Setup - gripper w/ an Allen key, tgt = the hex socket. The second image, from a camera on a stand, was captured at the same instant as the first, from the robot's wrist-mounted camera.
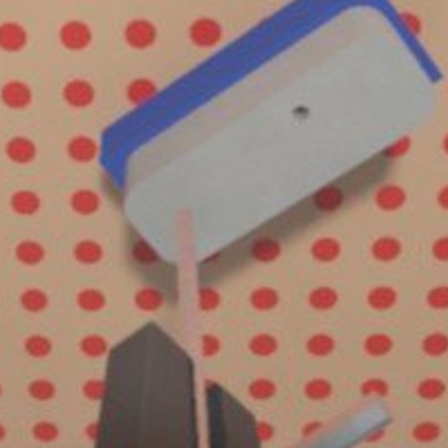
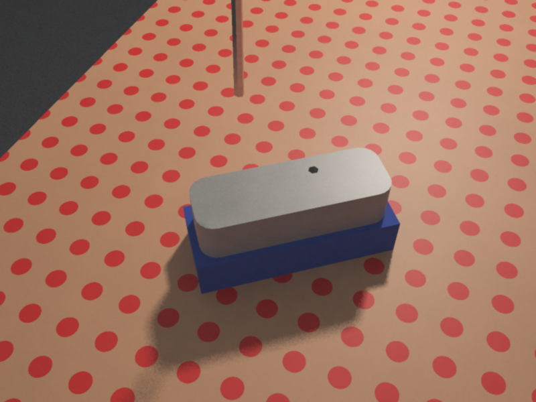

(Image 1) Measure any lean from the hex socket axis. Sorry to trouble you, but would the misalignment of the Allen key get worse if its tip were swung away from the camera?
Yes
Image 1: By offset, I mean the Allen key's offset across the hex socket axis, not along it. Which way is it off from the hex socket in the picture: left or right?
Left
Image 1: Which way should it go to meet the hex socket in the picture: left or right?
Right
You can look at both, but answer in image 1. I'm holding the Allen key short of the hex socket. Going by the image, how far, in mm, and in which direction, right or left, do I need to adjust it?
30.3 mm, right
